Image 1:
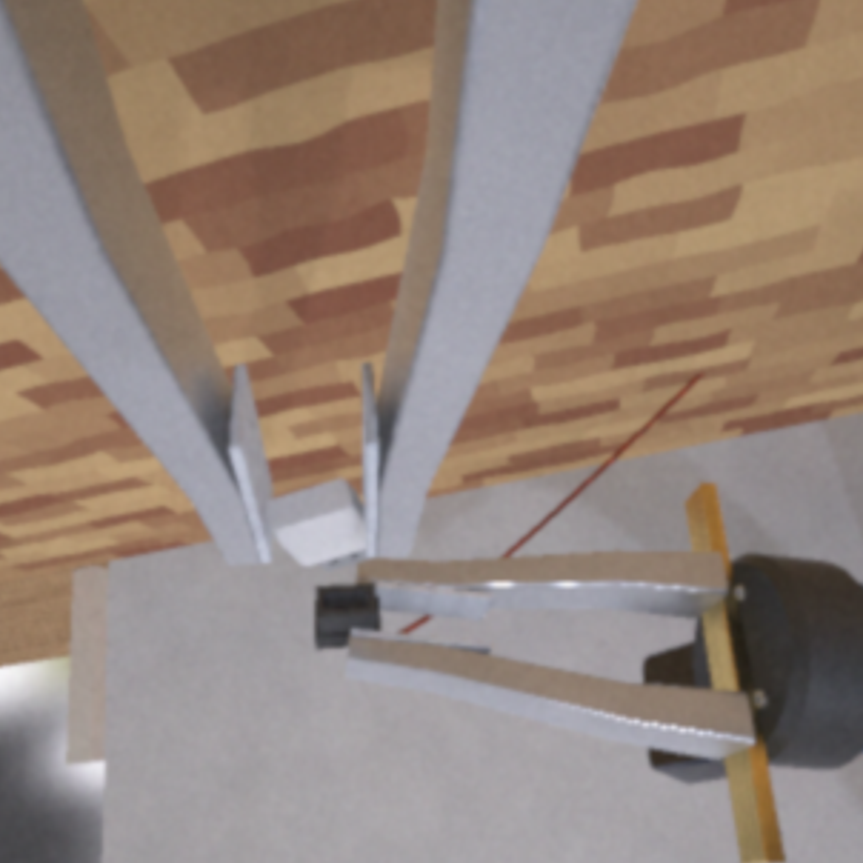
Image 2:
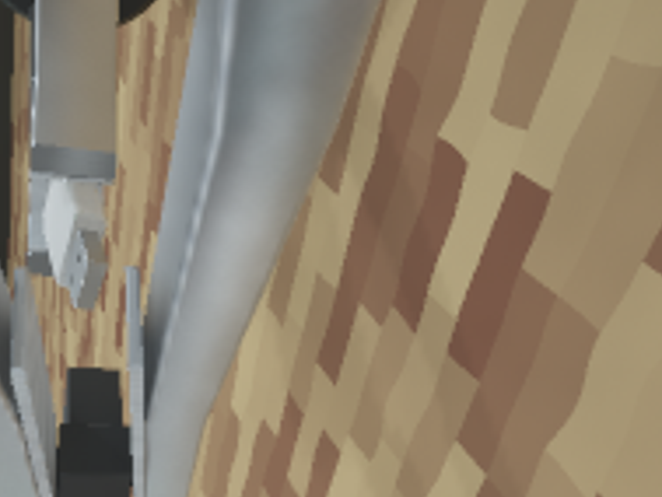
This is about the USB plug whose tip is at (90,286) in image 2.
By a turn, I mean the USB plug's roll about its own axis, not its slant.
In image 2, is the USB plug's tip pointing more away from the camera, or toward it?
toward
